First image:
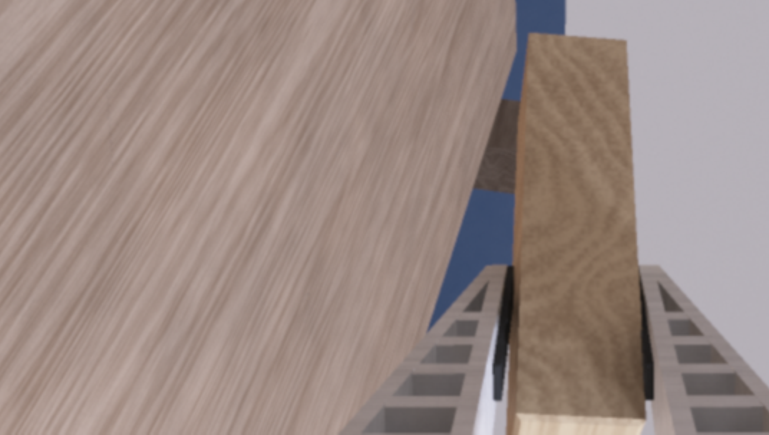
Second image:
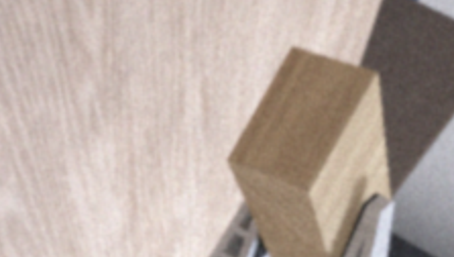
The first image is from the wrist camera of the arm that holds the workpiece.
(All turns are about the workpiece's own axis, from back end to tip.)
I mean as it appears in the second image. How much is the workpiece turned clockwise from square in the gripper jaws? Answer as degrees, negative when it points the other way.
-7
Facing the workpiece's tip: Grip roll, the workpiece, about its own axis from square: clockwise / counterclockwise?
counterclockwise
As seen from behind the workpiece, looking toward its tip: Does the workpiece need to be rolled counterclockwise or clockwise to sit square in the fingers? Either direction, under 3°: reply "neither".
counterclockwise
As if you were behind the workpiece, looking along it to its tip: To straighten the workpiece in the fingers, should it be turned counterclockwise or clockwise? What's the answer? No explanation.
counterclockwise
